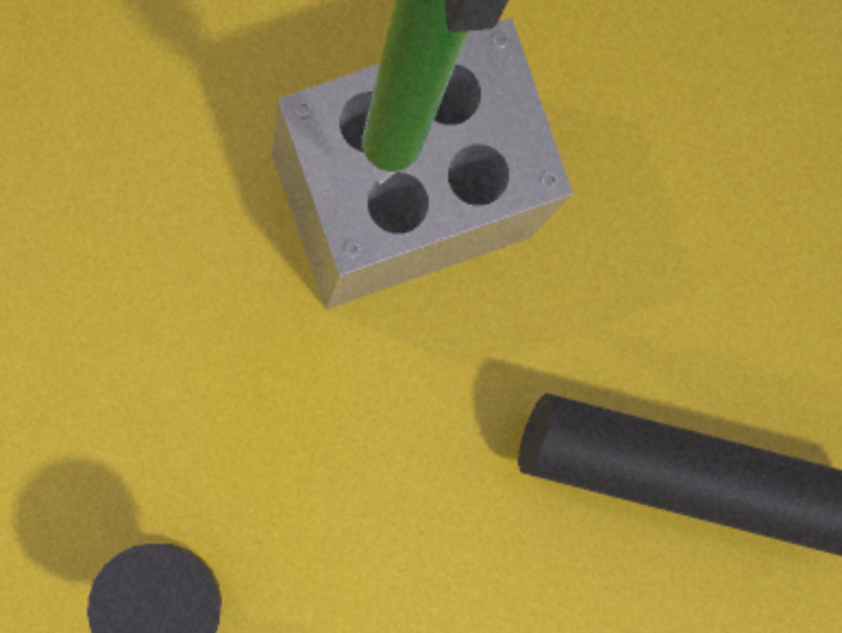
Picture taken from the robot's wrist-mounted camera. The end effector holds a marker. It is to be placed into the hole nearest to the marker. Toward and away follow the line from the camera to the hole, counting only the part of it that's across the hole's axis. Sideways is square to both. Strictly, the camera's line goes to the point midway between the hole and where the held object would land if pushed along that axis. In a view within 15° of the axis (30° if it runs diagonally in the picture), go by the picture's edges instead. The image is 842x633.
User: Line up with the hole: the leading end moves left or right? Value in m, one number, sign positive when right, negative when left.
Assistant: 0.007
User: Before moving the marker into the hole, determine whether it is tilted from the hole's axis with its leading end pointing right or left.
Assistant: Right
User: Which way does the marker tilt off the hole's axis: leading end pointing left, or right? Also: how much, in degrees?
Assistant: Right, 2 deg
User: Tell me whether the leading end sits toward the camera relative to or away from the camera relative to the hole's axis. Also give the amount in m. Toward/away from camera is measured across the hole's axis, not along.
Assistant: Toward, 0.003 m
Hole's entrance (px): (398, 203)
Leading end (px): (380, 181)
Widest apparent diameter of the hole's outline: 62 px
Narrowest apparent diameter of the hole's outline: 61 px
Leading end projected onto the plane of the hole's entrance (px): (370, 203)
